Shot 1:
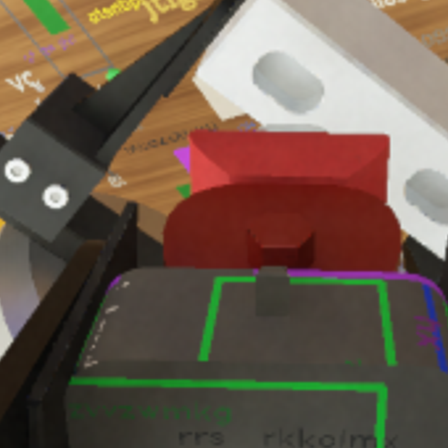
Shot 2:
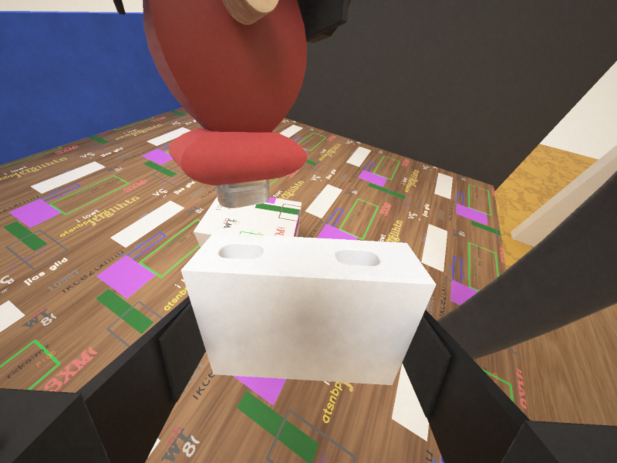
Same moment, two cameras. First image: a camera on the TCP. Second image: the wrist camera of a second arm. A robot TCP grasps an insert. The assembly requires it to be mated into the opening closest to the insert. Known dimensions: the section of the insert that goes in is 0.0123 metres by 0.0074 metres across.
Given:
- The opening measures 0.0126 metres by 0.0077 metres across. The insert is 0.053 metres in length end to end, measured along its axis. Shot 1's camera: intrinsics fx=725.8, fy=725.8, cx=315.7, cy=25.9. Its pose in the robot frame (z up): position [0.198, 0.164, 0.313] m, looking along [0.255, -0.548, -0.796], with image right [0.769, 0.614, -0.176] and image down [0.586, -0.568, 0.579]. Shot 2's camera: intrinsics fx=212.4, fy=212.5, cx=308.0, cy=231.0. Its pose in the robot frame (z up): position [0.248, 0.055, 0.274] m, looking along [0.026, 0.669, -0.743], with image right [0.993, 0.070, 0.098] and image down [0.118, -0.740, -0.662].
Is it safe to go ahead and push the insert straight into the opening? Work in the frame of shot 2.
No. Turn the insert 38.4° clockwise, as seen from its rear end. Shift the insert 2.4 mm to the left and 2.6 mm further from the camera. Then slide it straight in.
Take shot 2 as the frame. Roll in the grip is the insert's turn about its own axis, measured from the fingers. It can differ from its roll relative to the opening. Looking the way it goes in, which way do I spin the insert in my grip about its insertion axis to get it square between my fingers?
Clockwise
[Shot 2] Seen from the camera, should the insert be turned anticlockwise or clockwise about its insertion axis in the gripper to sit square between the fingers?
Clockwise
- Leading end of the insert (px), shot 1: (292, 145)
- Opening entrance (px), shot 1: (288, 83)
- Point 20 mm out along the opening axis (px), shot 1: (280, 138)
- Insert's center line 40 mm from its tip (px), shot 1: (277, 348)
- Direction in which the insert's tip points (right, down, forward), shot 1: [0.00, -0.32, 0.95]
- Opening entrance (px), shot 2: (241, 250)
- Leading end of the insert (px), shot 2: (245, 200)
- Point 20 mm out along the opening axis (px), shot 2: (232, 182)
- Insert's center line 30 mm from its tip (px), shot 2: (231, 42)
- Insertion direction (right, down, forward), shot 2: [-0.04, 0.88, 0.48]
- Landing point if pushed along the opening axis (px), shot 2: (250, 254)
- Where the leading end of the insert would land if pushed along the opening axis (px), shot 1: (296, 100)
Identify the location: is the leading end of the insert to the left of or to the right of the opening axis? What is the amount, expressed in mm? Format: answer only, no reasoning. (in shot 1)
Right, 1.7 mm
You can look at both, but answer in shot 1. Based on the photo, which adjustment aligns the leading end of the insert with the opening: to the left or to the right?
Left
